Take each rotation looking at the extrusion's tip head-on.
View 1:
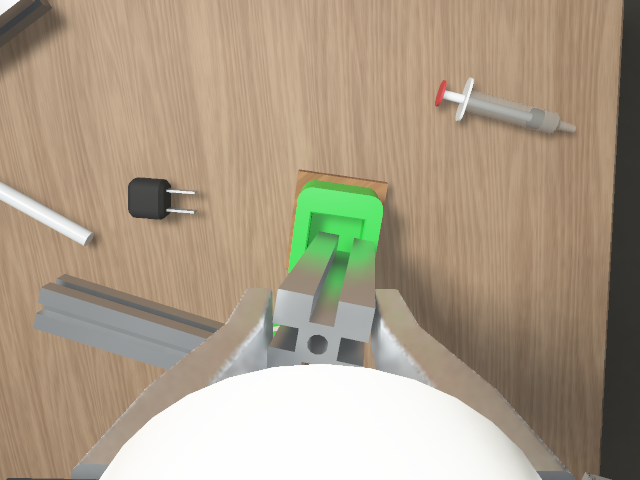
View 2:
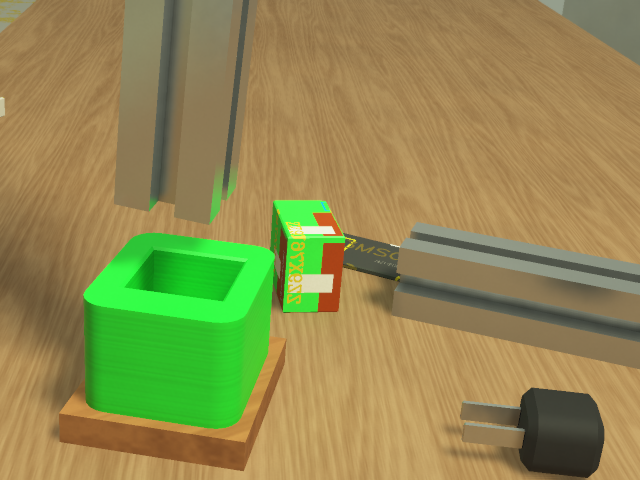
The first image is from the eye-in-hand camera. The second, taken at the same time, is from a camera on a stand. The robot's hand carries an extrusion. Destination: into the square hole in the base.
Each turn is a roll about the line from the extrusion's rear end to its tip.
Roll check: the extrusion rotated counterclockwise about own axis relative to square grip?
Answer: yes
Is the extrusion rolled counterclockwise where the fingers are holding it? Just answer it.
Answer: yes
